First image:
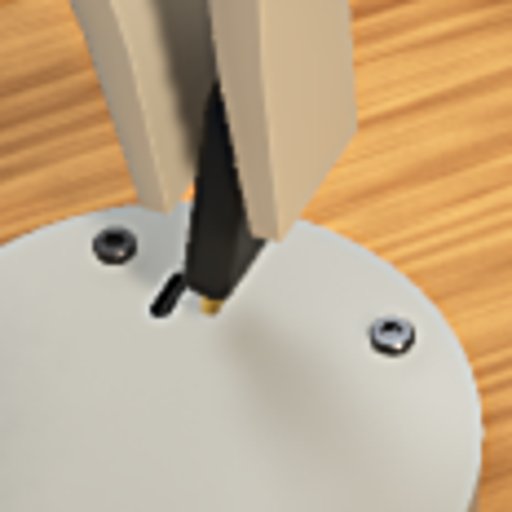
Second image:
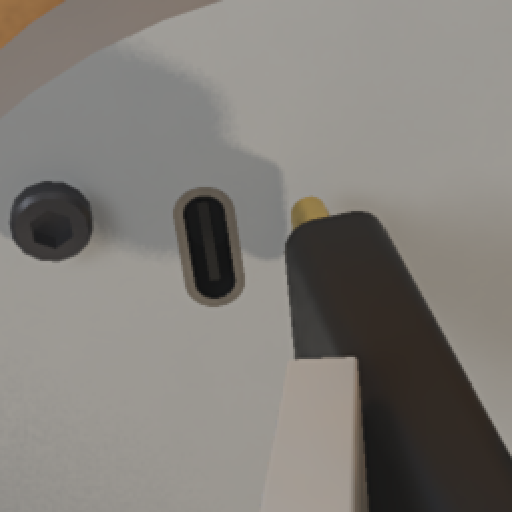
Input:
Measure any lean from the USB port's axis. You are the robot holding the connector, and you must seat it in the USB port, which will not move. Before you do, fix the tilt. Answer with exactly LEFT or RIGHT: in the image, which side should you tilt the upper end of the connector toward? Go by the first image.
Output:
LEFT

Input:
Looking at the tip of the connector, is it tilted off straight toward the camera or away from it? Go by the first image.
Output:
Away

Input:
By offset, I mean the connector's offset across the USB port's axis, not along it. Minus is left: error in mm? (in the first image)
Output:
6 mm

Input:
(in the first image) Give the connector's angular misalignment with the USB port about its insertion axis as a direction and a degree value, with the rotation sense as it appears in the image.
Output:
clockwise 2 deg

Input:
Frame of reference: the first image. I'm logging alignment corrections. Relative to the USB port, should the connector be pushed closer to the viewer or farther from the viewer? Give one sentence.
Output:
It should be pushed farther from the viewer.

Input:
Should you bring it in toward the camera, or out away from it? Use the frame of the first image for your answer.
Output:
Out away from it
